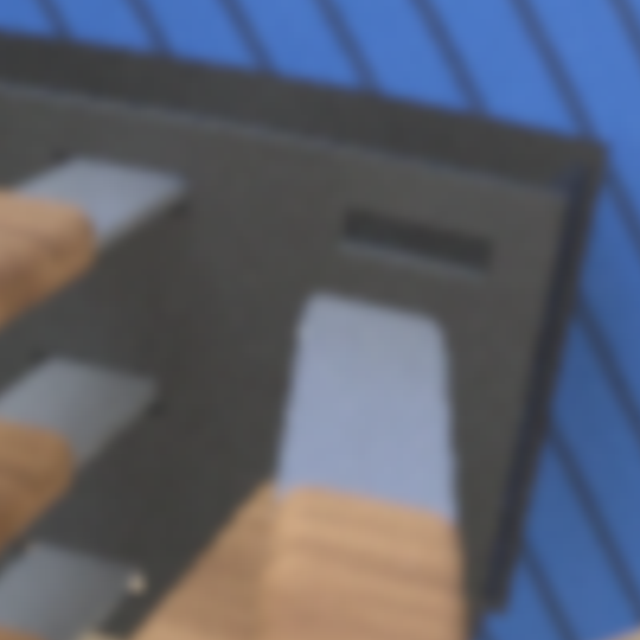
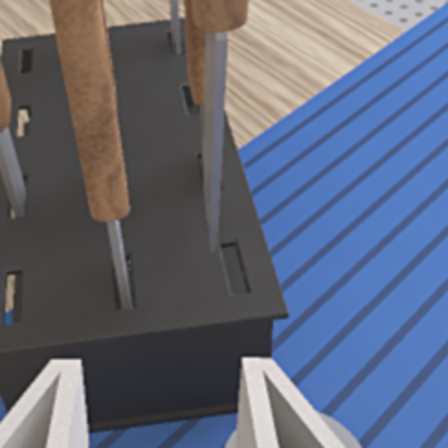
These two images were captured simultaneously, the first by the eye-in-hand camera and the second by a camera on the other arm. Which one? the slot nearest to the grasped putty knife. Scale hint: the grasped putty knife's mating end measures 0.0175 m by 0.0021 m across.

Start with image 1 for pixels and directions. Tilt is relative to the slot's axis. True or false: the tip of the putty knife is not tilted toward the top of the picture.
False

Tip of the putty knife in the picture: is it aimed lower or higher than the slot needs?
higher

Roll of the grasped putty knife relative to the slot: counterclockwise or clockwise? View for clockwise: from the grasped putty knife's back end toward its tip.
Clockwise

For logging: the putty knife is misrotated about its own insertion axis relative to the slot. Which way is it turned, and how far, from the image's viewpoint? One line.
clockwise 4 degrees

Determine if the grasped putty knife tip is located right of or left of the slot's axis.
Left

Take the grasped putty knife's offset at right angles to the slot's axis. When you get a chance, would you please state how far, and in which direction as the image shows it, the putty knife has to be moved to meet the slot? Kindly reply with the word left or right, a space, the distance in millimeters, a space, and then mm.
right 2.0 mm

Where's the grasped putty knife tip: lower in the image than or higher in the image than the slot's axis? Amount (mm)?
Lower, 5.9 mm

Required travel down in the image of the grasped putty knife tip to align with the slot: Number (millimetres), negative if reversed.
-5.9

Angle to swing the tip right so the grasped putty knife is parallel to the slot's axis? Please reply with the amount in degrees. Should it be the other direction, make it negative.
13

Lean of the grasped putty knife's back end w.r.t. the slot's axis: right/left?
Right

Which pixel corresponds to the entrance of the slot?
[414, 243]

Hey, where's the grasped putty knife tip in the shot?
[373, 311]

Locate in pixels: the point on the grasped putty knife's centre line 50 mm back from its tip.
[367, 450]

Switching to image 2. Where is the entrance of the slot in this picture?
[233, 265]

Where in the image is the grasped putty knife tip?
[209, 227]

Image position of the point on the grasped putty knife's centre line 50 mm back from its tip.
[214, 93]

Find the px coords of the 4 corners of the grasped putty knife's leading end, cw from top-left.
[205, 203], [209, 203], [214, 252], [210, 252]

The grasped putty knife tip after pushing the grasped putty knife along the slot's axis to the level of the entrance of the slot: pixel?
[211, 266]

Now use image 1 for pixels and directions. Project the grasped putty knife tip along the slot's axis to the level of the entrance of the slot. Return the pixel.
[400, 283]
